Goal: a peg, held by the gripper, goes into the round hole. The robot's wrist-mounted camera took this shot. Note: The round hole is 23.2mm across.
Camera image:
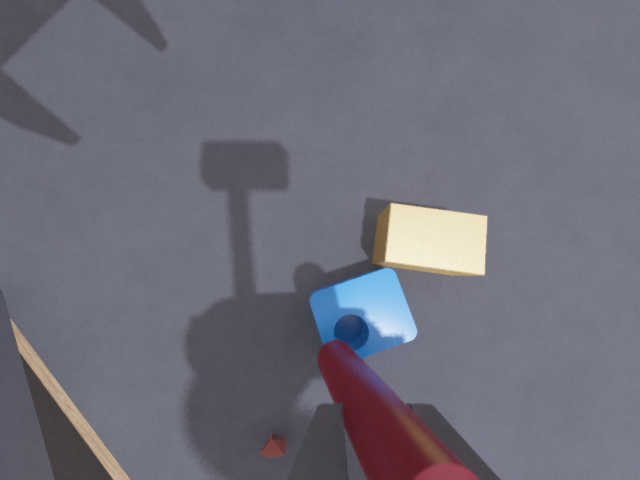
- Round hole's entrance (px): (351, 332)
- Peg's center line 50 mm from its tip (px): (360, 396)
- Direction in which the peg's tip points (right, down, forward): [-0.16, 0.12, 0.98]
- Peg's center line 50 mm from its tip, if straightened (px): (341, 395)
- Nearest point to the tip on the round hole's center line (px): (353, 335)
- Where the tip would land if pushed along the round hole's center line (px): (334, 353)
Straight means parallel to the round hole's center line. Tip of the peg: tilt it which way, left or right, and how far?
9° to the right
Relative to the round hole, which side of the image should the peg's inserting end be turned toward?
Right
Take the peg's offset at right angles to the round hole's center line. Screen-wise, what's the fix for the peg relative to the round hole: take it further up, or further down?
Take it further up on the screen.
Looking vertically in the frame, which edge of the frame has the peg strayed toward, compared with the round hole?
The bottom edge
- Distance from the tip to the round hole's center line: 17.7 mm
